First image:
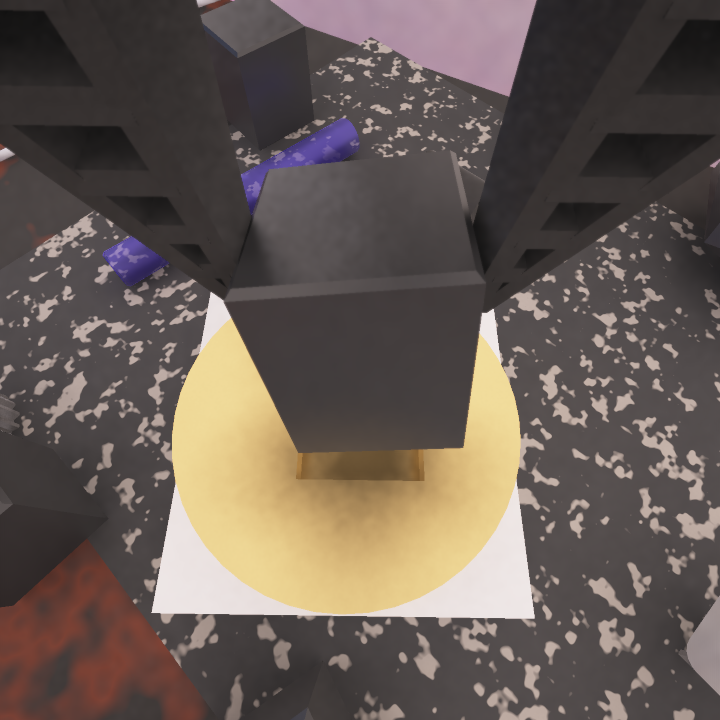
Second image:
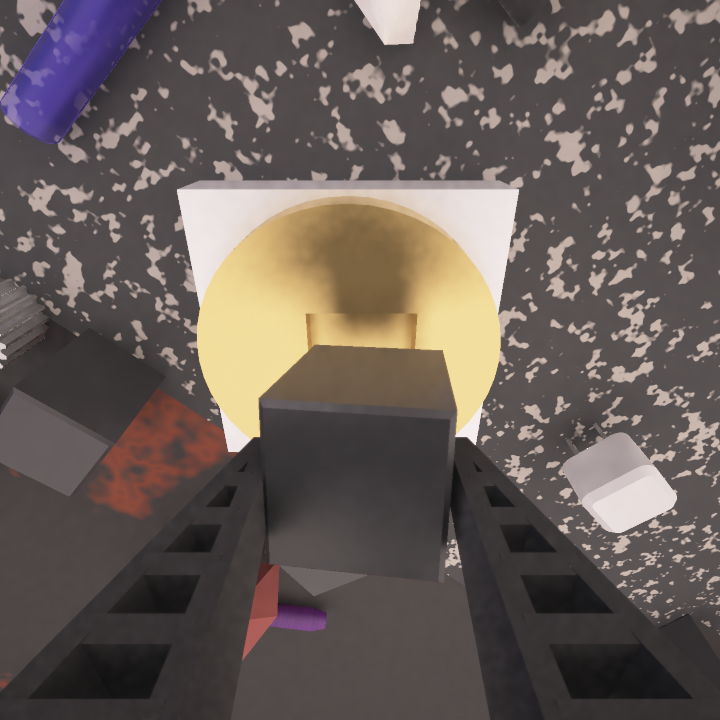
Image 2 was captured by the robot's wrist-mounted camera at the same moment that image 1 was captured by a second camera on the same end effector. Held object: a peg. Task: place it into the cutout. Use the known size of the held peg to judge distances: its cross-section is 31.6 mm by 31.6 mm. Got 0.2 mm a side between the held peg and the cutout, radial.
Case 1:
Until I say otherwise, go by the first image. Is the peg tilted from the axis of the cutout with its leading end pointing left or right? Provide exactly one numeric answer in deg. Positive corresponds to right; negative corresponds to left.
8.2
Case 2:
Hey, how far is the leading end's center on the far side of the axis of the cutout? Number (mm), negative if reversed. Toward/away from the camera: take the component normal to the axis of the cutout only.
0.3
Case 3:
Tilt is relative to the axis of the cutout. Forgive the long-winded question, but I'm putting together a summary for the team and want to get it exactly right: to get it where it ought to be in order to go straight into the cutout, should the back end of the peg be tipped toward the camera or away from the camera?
Toward
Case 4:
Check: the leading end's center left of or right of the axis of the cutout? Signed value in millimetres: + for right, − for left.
3.8
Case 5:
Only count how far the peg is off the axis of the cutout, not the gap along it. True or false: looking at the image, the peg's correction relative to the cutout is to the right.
False
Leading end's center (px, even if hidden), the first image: (379, 386)
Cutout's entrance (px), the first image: (361, 418)
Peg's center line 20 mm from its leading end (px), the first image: (370, 321)
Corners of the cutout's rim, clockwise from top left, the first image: (304, 361), (419, 363), (424, 481), (295, 479)
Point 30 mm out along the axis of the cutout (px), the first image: (362, 374)
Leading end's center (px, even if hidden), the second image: (376, 406)
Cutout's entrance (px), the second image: (361, 362)
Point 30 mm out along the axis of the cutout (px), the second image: (361, 423)
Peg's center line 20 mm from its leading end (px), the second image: (368, 439)
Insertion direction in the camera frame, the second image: [0.00, -0.49, 0.87]
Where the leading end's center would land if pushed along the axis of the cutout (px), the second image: (374, 362)
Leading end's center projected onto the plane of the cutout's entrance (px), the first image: (375, 417)
